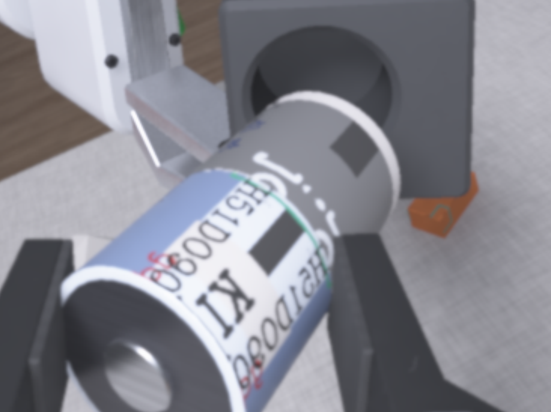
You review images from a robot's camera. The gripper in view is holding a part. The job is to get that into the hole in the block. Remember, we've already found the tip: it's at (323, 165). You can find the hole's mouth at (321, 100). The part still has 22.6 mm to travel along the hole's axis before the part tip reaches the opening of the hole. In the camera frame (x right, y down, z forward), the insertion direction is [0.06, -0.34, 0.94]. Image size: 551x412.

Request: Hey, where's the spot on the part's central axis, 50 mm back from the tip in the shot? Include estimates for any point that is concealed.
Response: (185, 321)
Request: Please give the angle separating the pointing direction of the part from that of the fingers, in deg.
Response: 33°
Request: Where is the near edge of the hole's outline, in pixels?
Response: (319, 33)
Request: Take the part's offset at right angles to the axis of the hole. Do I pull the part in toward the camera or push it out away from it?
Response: Pull it in toward the camera, 4 mm.
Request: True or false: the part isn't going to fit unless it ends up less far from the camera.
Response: True
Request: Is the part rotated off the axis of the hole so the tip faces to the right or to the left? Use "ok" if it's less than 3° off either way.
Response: right
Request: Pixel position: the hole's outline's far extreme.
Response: (322, 162)
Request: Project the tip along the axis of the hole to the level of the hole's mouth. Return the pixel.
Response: (322, 113)
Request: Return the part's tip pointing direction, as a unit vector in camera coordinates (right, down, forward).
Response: [0.48, -0.31, 0.82]
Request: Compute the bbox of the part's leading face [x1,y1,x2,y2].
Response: [254, 91, 399, 235]
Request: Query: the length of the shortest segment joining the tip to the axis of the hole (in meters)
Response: 0.004 m
